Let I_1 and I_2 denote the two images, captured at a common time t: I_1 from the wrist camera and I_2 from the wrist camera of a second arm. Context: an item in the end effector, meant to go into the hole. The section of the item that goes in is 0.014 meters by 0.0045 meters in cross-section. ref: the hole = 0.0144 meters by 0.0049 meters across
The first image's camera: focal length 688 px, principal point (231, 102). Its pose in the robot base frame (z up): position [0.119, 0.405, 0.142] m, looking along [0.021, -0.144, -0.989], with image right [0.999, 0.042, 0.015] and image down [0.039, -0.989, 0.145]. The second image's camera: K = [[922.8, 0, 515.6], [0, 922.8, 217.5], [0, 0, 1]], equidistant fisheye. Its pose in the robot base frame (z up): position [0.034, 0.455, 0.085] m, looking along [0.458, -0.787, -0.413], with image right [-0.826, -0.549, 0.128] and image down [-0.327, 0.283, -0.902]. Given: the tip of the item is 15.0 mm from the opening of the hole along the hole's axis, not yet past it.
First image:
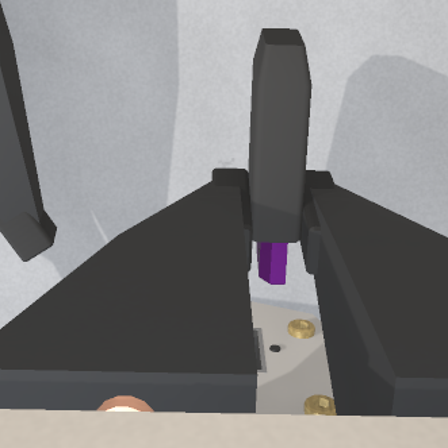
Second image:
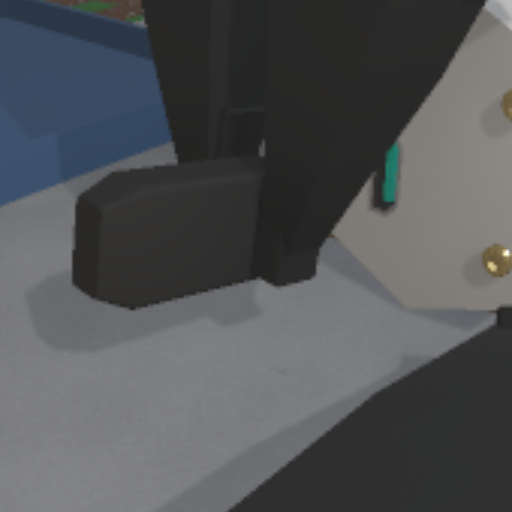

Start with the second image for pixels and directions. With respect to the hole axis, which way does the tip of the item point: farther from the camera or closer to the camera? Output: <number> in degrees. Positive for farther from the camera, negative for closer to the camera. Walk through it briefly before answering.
If it were straight, the item would be seen about 50° from end-on
It's seen about 44° from end-on
Its tail end leans 50 - 44 = 6° closer to the camera, so its tip points farther from the camera
Answer: 6
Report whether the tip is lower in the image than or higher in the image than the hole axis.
Lower
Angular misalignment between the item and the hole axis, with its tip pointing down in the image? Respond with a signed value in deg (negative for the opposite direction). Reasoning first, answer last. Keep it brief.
Tip at (306, 207)
30 mm back along its center line: (160, 234)
If it were straight, that would be at (157, 266)
The difference has a component of 28.8 px up in the image
At about 7.16 px/mm, that's 28.8 / 7.16 = 4.0 mm
Its tail end leans asin(4.0 / 30) = 8° that way, so its tip points down in the image
Answer: 8
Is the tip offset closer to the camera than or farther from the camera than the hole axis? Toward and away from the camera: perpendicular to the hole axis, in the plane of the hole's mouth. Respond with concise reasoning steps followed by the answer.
The second image: tip at (306, 207), hole at (385, 172)
The first image: tip at (269, 263), hole at (246, 348)
Let g be the gap along the axis, d the offset away from the second image's camera, and s the offset downward in the second image
s ≈ 0.7 mm
In the second image it looks 14.0 mm out along the axis: 0.7 g + 0.71 d = 14.0
In the first image it looks 3.6 mm across the axis (right is positive): 0.8 d - 0.6 s = 3.6
Solving: g = 14.9 mm, d = 5.0 mm
Answer: Farther
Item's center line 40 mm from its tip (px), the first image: (281, 51)
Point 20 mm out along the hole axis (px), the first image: (251, 243)
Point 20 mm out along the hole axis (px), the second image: (301, 204)
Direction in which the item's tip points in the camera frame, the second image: [0.51, -0.13, 0.85]
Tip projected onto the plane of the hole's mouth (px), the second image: (367, 183)
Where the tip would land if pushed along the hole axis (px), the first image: (265, 340)
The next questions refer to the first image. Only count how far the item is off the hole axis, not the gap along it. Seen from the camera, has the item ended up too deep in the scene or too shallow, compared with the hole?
Too deep
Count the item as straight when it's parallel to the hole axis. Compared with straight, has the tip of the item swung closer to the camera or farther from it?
farther
